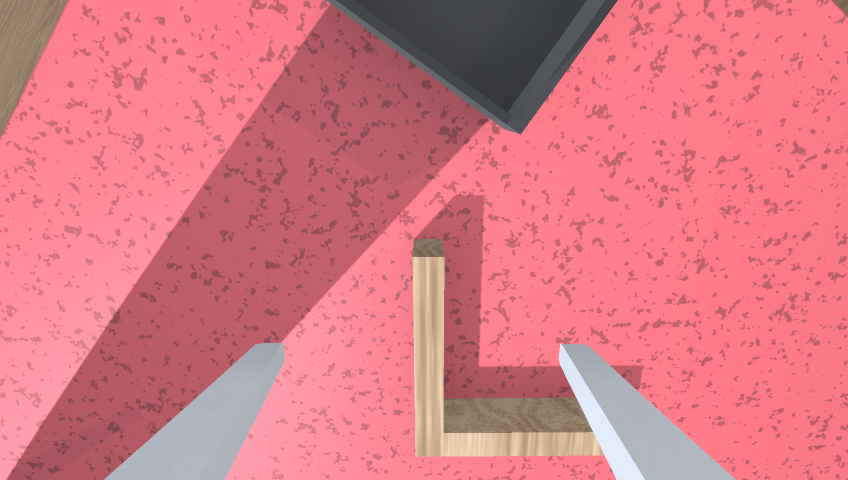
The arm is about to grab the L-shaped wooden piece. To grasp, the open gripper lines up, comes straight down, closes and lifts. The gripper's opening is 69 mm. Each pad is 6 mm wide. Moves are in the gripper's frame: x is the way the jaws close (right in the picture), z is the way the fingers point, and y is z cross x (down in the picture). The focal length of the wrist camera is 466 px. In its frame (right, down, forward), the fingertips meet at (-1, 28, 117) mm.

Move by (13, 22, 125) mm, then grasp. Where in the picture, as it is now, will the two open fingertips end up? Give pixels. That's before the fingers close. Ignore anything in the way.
(380, 266) and (512, 267)

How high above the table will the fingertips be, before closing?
16 mm

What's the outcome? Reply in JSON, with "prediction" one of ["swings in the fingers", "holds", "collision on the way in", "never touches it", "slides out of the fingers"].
{"prediction": "holds"}

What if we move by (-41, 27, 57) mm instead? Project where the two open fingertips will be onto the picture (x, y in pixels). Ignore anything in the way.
(225, 336) and (404, 337)

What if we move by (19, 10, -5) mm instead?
(357, 399) and (637, 400)

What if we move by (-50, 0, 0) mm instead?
(82, 350) and (358, 351)

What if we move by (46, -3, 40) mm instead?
(456, 281) and (664, 281)

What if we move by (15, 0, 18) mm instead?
(355, 319) and (594, 319)

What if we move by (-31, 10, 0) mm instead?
(164, 384) and (433, 384)

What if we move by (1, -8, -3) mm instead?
(282, 327) and (570, 328)
